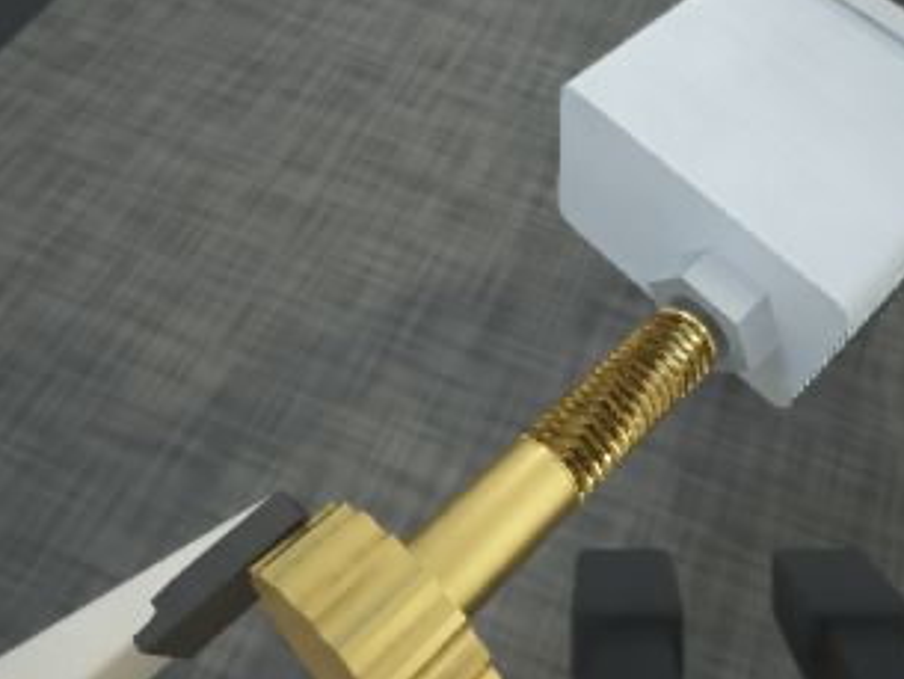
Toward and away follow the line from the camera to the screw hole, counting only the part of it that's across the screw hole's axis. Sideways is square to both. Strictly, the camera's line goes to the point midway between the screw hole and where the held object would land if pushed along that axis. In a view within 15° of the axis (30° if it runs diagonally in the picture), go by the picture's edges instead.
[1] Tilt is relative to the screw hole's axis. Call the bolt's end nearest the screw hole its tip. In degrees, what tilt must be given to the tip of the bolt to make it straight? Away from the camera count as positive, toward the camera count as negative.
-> -14°
